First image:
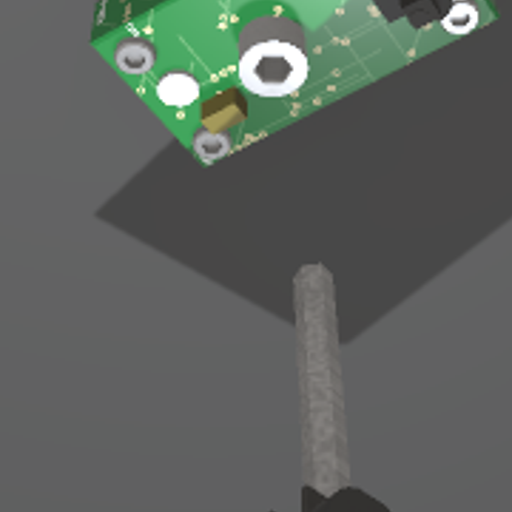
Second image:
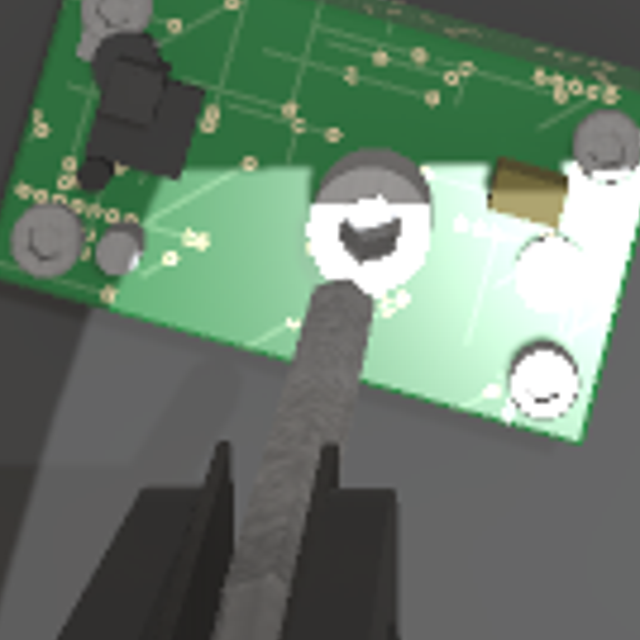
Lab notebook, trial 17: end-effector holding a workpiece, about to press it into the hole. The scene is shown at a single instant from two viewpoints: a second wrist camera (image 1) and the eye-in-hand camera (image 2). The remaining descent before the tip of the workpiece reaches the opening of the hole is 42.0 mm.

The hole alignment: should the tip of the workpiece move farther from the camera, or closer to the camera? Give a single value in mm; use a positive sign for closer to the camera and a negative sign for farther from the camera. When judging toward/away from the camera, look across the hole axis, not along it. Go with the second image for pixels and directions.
-6
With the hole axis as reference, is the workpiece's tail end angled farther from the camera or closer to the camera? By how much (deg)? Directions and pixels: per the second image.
farther, 2°
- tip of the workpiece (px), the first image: (312, 275)
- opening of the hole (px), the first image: (273, 69)
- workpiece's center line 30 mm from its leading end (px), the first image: (325, 456)
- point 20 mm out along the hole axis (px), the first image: (277, 149)
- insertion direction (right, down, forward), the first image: [-0.07, -0.59, 0.81]
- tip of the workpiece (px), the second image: (341, 310)
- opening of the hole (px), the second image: (369, 230)
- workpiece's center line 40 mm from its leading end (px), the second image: (276, 571)
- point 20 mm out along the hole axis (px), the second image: (356, 297)
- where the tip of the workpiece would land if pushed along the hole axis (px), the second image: (372, 165)
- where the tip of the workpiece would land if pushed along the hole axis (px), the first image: (298, 88)
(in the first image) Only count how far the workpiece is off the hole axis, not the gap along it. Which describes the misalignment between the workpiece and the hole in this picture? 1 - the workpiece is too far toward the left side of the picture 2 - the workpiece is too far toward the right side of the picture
2
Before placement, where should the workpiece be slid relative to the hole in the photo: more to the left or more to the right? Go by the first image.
It should be slid more to the left.
